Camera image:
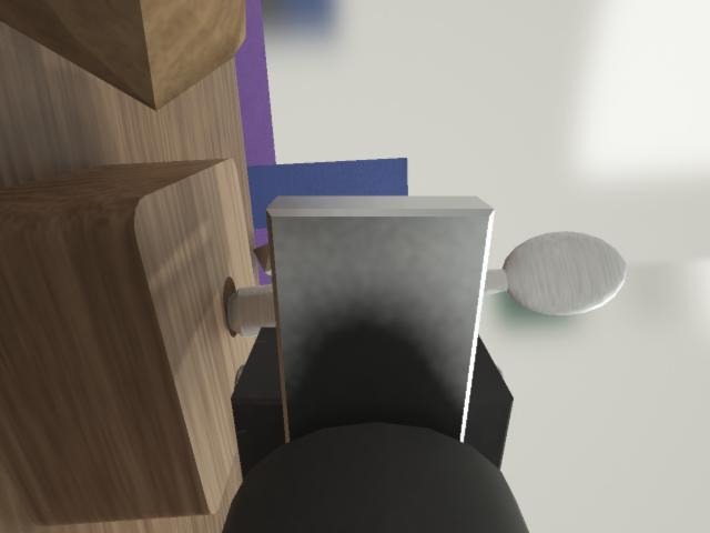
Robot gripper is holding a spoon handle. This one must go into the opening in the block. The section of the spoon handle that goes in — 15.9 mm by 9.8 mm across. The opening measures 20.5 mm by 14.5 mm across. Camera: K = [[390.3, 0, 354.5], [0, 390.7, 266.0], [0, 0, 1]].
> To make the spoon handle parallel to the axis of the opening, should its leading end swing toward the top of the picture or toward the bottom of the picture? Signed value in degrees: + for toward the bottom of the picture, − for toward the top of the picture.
-4
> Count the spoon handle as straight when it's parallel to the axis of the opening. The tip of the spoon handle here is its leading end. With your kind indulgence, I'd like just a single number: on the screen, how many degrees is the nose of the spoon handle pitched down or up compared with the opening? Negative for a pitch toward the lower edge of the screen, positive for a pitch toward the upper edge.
-4°
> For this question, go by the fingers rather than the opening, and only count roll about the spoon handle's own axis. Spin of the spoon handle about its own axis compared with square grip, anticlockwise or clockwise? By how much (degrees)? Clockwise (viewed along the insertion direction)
32 degrees clockwise
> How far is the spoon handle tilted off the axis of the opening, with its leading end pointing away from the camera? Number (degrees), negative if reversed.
-1
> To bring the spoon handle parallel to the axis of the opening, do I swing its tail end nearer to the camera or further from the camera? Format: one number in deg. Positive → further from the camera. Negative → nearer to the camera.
-1
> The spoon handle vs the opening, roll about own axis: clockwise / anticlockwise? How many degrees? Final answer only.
32 degrees clockwise
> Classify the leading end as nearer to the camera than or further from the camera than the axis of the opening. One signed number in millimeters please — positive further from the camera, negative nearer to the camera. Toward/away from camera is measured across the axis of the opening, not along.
-3.4
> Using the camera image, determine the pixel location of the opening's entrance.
[231, 306]
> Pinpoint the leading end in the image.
[230, 314]
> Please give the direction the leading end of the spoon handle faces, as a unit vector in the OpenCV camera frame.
[-0.99, 0.12, -0.04]
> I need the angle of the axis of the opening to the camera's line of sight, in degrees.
73
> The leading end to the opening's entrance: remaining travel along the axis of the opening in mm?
0.5 mm
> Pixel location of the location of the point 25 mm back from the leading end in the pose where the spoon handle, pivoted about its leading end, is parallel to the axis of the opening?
[308, 309]
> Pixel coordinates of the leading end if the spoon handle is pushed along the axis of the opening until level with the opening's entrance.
[228, 314]
